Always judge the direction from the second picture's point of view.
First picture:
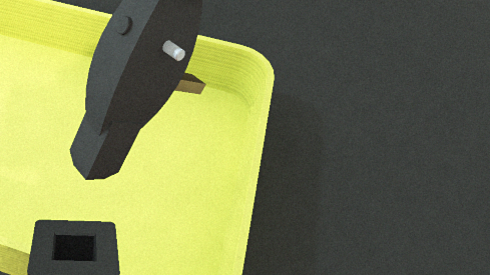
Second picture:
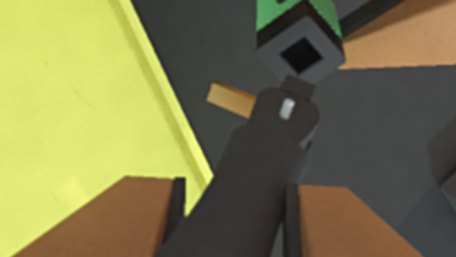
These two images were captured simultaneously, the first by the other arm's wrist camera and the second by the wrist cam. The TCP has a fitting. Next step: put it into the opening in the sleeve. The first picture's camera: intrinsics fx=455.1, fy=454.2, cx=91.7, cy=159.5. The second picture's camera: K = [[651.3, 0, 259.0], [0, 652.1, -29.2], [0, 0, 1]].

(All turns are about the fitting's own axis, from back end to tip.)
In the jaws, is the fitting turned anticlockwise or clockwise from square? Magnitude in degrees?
Clockwise, 16°

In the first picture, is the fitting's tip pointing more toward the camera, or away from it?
Away
